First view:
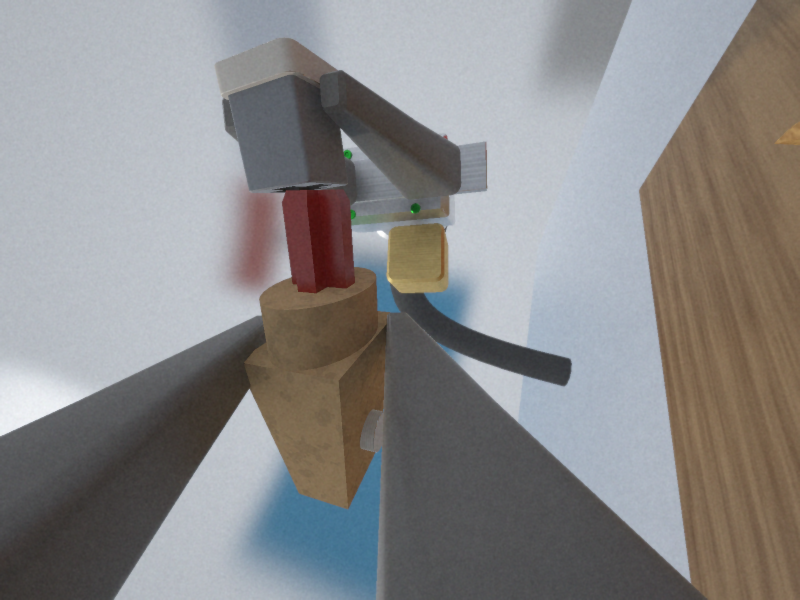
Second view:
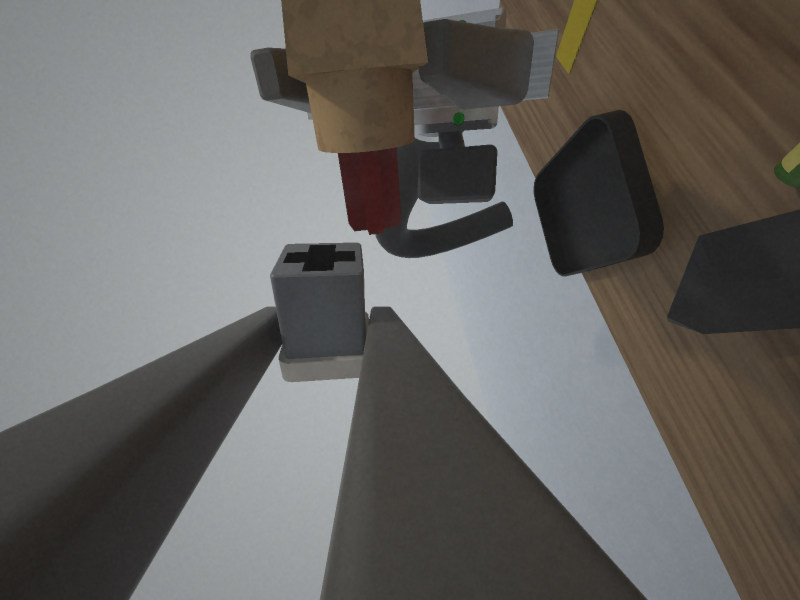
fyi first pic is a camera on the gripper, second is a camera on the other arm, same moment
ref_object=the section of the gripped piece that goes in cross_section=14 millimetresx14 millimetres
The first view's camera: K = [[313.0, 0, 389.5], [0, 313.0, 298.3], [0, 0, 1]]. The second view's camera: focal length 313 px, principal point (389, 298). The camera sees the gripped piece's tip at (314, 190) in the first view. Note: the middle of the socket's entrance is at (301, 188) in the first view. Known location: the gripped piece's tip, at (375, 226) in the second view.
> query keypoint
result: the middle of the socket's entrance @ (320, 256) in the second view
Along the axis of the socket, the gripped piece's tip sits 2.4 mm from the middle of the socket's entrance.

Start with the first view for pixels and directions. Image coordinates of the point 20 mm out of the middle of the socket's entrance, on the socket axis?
(314, 262)

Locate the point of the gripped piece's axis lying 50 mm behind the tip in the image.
(334, 390)

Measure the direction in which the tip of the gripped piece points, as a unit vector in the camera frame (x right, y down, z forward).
[-0.02, -0.94, -0.33]

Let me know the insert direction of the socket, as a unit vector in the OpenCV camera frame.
[-0.11, -0.96, -0.27]

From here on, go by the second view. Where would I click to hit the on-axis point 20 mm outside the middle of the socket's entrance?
(311, 162)

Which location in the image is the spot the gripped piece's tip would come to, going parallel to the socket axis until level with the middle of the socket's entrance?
(375, 235)

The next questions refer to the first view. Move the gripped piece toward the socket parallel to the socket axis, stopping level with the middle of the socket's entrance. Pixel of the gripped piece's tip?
(312, 178)

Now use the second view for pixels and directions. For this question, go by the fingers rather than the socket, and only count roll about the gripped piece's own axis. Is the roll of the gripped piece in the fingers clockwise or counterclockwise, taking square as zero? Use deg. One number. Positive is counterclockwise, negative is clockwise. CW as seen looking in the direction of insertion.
19

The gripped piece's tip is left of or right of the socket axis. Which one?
right

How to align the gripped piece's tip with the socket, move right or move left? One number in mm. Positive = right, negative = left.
-14.0

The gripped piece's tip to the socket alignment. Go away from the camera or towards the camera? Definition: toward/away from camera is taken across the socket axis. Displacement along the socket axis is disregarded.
towards

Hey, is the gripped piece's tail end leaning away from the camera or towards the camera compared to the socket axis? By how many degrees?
towards, 1 degree

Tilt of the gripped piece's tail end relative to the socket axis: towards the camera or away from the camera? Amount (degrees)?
towards, 1 degree

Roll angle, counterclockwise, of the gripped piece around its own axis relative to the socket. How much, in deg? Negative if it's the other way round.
-2

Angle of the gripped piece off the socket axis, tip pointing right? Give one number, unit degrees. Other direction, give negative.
6

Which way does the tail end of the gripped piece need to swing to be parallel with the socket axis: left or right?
right

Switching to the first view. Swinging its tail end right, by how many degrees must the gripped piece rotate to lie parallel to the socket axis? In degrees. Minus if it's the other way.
4

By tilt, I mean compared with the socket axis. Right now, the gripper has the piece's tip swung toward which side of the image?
Right
